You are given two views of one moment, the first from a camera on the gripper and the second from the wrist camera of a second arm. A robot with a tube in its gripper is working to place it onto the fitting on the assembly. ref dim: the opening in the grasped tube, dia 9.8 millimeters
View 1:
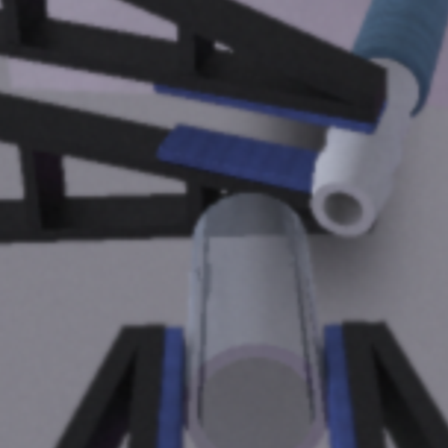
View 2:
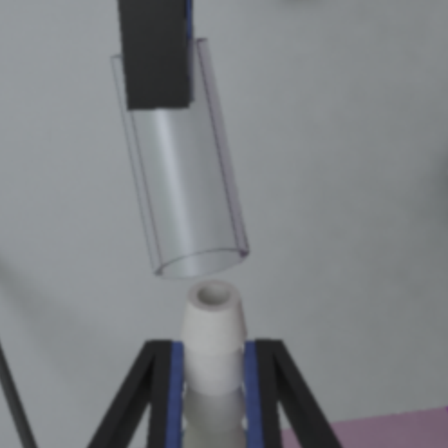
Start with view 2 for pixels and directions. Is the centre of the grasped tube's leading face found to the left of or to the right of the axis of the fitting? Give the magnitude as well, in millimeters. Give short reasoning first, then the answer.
Leading end at [201, 263], fitting at [213, 295]
Gap along the axis ≈ 10.2 mm
Pushed straight on, it lands at [202, 333]
Its miss has a component of 11.9 px left
Scale that way ≈ 7.51 px/mm
Offset = 11.9 / 7.51 = 1.6 mm
Answer: left, 1.6 mm
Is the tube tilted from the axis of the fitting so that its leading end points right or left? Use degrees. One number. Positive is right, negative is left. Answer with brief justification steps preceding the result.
Leading end at [201, 263]
10 mm back along its center line: [185, 182]
If it were straight, that would be at [200, 189]
The difference has a component of 15.6 px left
At about 8.27 px/mm, that's 15.6 / 8.27 = 1.9 mm
Its back end leans asin(1.9 / 10) = 11° that way, so its leading end points right
Answer: +11
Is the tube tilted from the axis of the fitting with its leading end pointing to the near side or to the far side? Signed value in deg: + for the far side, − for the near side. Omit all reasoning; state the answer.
-18
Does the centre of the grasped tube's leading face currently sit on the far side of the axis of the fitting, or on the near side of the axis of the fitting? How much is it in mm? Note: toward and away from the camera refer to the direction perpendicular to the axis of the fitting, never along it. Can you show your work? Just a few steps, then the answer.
View 2: leading end at [201, 263], fitting at [213, 295]
View 1: leading end at [249, 244], fitting at [342, 209]
Let g be the gap along the axis, d the offset away from view 2's camera, and s the offset to the right in view 2
s ≈ -1.6 mm
In view 2 it looks 3.7 mm out along the axis: 0.82 g + 0.58 d + 0.01 s = 3.7
In view 1 it looks -8.1 mm across the axis (right is positive): 0.97 d + 0.26 s = -8.1
Solving: g = 10.1 mm, d = -7.9 mm
Answer: near side, 7.9 mm
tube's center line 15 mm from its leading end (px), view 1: [252, 326]
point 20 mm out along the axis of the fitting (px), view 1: [299, 337]
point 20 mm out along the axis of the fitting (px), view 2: [213, 162]
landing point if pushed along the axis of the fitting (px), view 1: [275, 186]
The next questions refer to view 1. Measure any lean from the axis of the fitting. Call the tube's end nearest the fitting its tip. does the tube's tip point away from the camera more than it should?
yes
